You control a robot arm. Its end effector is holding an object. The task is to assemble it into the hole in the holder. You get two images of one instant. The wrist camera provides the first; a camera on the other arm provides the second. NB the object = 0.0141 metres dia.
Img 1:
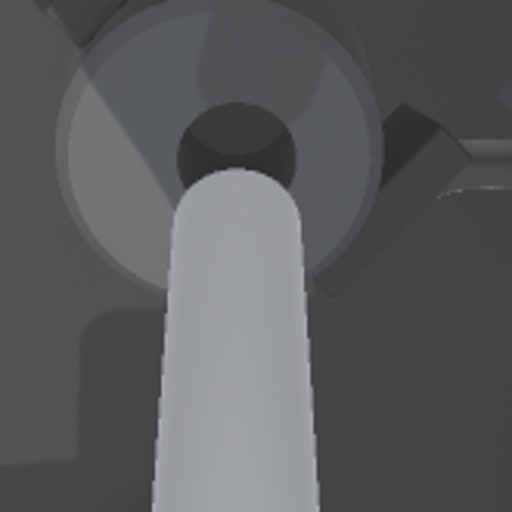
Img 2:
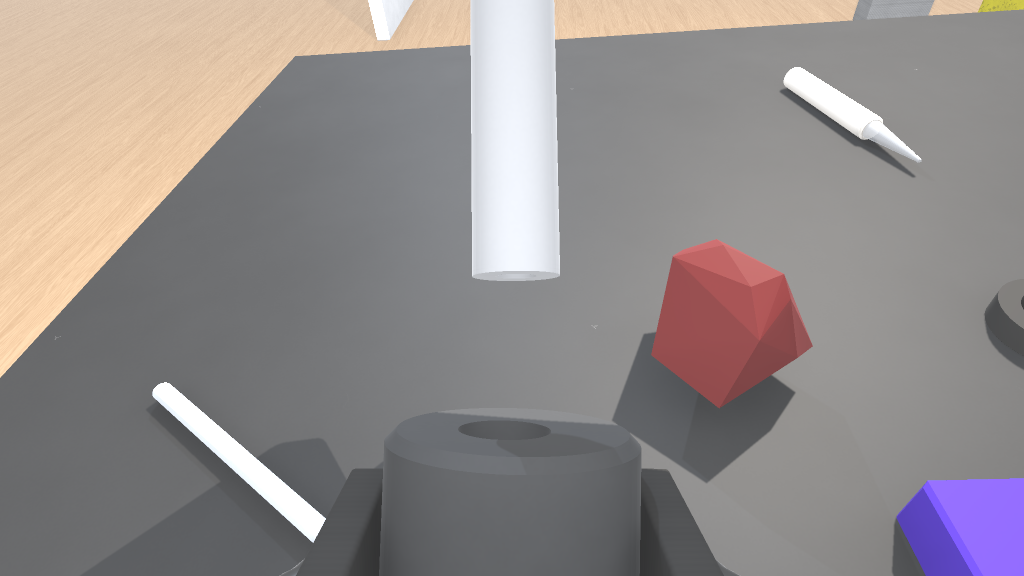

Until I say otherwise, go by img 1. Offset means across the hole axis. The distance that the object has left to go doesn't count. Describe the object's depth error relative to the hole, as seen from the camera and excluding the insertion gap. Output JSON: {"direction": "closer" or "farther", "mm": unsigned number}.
{"direction": "closer", "mm": 1.6}
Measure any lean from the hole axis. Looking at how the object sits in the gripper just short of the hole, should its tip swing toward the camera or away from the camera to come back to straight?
Its tip should swing 3° away from the camera.
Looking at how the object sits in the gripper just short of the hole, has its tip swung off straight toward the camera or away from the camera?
Its tip has swung 3° toward the camera.
